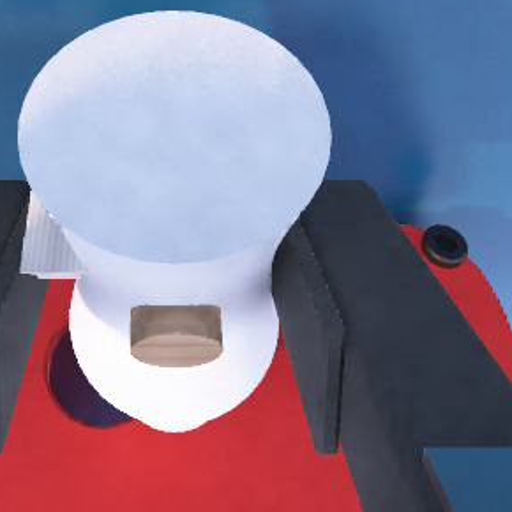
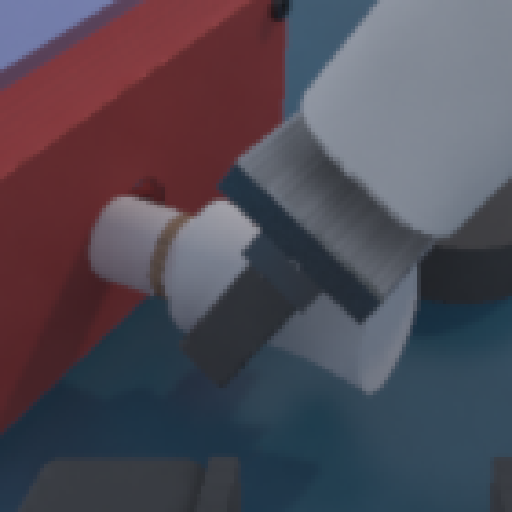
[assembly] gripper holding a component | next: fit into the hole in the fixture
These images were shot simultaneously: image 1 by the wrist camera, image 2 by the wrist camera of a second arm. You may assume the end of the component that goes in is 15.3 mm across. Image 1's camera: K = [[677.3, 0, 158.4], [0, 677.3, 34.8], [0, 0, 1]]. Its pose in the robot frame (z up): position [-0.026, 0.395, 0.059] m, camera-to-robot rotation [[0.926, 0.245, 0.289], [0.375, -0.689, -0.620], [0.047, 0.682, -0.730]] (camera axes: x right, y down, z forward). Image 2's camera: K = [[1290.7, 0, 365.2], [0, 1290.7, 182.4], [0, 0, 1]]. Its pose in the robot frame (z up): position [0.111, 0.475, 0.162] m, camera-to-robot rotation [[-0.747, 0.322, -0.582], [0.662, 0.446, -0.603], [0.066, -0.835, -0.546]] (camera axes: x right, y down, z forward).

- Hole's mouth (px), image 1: [106, 359]
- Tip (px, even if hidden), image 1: [174, 369]
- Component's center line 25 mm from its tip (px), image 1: [173, 287]
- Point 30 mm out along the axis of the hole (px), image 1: [88, 245]
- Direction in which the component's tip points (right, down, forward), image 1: [0.02, 0.70, 0.71]
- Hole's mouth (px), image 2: [140, 219]
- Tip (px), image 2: [113, 236]
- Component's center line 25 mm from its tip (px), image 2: [234, 274]
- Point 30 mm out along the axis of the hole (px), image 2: [280, 269]
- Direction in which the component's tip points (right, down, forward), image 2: [-0.90, -0.25, 0.35]
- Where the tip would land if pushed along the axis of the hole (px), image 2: [111, 235]
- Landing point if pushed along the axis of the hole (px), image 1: [174, 371]

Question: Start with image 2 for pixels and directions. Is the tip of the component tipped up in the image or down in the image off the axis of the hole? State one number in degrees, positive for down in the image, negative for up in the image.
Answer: 2

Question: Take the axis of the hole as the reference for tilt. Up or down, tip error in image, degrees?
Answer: Down 2°

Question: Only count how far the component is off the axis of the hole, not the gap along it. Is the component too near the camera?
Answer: Yes

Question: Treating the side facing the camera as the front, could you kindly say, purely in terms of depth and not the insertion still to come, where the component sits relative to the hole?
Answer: In front of it

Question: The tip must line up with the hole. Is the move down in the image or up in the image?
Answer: Up

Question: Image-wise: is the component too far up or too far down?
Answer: Too far down

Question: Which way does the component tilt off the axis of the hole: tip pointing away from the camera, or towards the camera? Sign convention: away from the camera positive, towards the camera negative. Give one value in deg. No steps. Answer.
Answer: 1
